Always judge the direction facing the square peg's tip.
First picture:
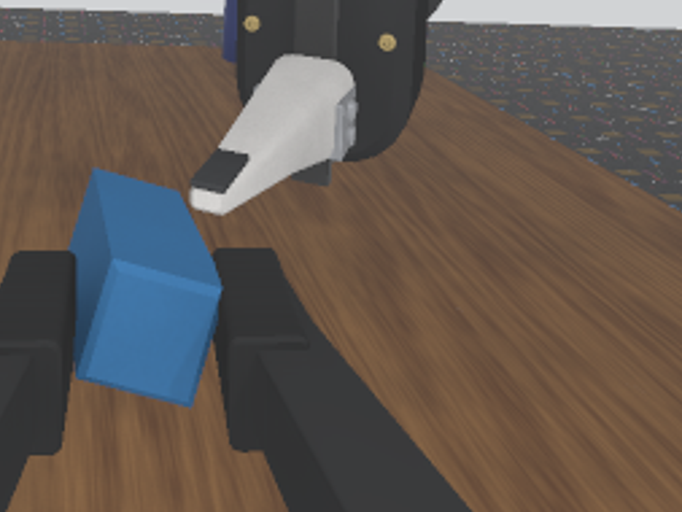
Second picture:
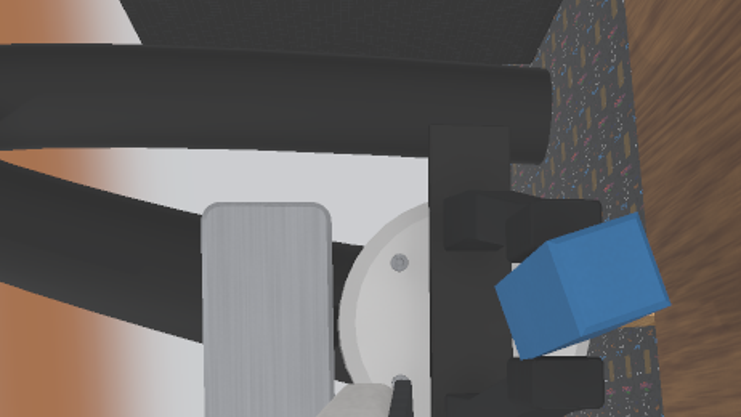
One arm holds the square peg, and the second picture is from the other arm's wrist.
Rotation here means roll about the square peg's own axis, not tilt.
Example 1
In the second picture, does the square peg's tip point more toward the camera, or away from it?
Toward

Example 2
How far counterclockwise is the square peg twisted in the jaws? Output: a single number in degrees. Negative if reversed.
18

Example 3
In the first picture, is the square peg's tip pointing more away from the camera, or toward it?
Away
